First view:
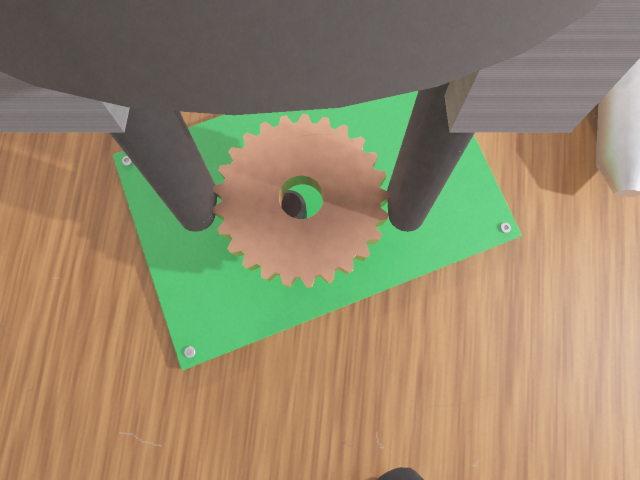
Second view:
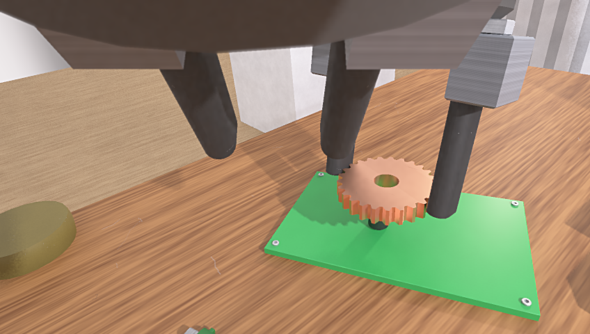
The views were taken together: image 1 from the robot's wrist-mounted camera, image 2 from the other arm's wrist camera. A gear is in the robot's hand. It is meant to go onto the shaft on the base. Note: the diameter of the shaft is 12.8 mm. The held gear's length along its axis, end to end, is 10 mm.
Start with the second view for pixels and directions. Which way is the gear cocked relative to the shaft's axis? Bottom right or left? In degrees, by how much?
0 degrees
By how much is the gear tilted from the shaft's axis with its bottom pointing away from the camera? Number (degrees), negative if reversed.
0
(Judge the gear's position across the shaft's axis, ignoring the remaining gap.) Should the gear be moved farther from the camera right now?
Yes
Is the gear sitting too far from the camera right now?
No
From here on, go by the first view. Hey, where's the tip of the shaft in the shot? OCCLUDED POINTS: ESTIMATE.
(288, 205)
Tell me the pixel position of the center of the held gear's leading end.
(302, 204)
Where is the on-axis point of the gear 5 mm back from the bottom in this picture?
(301, 200)
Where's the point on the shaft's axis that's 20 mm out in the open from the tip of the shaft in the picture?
(283, 189)
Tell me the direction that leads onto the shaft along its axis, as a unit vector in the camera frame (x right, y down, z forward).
[0.00, 0.16, 0.99]
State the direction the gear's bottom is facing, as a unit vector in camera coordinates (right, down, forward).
[0.00, 0.16, 0.99]
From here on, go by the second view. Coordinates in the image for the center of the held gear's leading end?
(385, 194)
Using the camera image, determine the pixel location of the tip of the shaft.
(379, 202)
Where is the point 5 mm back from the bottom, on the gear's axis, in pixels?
(386, 187)
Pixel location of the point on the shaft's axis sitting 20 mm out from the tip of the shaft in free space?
(380, 174)
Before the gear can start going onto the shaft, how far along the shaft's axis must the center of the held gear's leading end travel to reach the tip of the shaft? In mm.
9.6 mm
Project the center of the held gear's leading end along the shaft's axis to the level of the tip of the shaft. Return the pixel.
(385, 207)
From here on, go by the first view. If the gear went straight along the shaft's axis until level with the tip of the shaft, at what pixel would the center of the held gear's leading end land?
(303, 211)
